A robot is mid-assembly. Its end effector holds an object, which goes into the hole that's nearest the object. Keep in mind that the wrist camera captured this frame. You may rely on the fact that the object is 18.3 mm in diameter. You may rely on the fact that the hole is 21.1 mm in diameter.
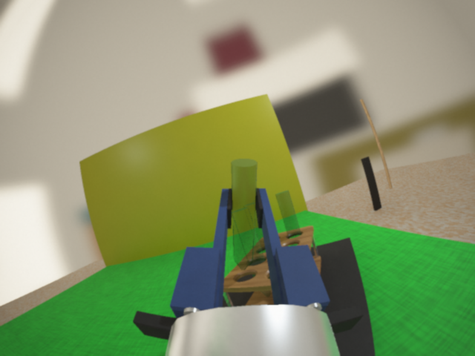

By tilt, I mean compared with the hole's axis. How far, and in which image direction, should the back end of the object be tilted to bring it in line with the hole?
12.6° to the left

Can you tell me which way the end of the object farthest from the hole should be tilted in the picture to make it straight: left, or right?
Left

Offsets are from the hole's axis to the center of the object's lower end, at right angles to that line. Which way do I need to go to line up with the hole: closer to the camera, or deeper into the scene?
Closer to the camera.

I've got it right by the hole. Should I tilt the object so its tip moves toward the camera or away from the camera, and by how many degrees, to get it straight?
Tip toward the camera, 28.9°
